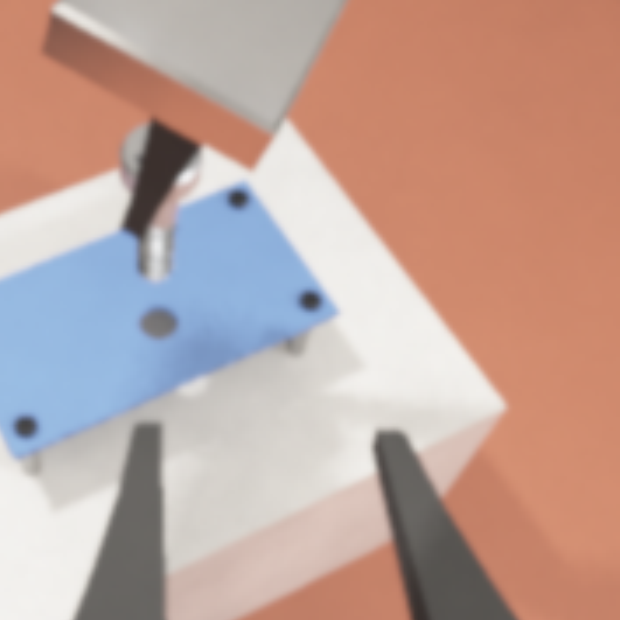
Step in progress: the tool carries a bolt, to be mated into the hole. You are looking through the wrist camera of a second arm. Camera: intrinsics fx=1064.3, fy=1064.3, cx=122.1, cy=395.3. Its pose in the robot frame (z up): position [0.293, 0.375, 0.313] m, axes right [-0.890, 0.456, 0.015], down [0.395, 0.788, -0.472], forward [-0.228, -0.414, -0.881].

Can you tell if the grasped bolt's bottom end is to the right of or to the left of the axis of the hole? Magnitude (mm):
left, 1.8 mm
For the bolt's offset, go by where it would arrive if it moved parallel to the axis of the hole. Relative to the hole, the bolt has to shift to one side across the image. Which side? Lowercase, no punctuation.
right
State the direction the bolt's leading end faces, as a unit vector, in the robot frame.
[-0.01, 0.00, -1.00]
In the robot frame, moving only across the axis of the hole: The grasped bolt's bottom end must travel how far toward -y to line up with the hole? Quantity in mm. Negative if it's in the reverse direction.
2.8
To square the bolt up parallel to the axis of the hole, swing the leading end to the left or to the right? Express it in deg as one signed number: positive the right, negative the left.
0
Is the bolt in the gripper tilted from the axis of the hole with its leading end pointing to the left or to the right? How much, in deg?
0 degrees
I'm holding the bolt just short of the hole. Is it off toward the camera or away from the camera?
It's off toward the camera.
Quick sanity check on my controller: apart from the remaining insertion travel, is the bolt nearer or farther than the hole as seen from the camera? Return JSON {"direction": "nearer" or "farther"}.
{"direction": "nearer"}
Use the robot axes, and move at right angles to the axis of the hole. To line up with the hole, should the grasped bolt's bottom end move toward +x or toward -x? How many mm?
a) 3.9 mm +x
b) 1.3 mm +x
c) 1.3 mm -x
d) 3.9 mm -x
d
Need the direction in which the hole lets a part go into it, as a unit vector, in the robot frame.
[0.00, 0.00, -1.00]
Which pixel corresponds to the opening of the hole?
[158, 322]
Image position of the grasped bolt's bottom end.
[154, 266]
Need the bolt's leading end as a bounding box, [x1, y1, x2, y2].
[136, 251, 172, 282]
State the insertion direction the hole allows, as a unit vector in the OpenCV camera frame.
[-0.02, 0.47, 0.88]
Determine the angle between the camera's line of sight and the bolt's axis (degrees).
35 degrees
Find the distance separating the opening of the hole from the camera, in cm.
25.1 cm
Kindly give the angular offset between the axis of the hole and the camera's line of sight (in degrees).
32 degrees
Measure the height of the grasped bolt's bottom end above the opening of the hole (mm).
28.5 mm
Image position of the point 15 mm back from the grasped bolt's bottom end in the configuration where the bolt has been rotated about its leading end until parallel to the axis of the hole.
[157, 222]
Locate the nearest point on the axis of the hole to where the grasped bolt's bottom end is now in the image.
[164, 250]
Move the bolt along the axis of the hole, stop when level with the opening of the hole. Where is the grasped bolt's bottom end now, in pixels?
[149, 337]
